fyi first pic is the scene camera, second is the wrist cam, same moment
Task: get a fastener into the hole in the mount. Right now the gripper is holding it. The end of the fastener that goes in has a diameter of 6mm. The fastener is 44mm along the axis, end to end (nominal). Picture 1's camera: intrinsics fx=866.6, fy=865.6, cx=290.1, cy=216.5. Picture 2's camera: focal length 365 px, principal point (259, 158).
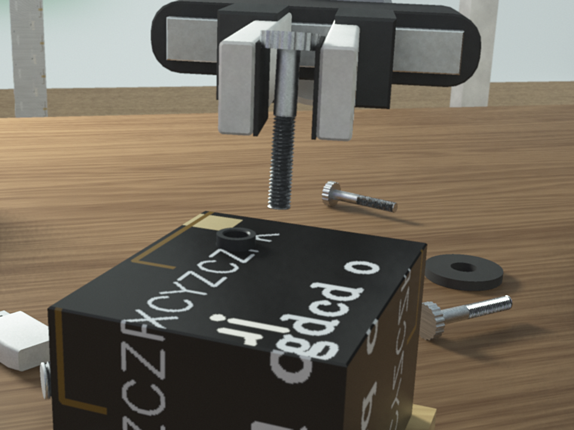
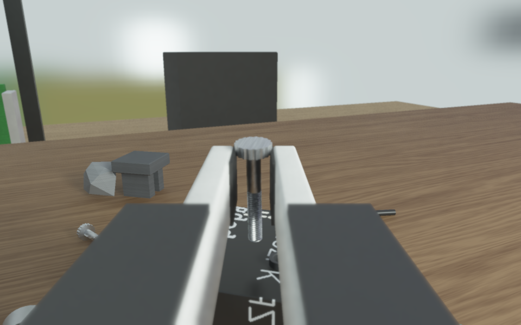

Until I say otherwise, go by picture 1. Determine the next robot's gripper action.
Tilt the fastener's top 6° nearer to the camera, pivoting on its tip. Move the fastener 11 mm to the left and 3 mm further from the camera. Then slide it straight in.
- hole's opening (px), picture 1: (236, 233)
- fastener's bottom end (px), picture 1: (279, 207)
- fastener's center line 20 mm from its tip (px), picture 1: (284, 128)
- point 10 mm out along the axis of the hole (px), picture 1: (237, 196)
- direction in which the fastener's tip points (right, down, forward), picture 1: [-0.06, 0.98, 0.19]
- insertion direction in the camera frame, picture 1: [-0.04, 0.95, 0.30]
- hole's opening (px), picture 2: (280, 257)
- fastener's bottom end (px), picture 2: (255, 238)
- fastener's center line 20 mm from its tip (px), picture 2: (254, 197)
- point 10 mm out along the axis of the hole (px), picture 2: (281, 236)
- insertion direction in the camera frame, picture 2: [0.00, 0.96, 0.28]
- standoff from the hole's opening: 8 mm
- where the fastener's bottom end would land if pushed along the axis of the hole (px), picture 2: (255, 255)
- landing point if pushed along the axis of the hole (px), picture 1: (277, 238)
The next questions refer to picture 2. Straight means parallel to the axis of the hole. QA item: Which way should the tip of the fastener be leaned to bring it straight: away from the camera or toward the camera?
The tip should be leaned 7° toward the camera.
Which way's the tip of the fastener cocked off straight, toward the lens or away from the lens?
Away
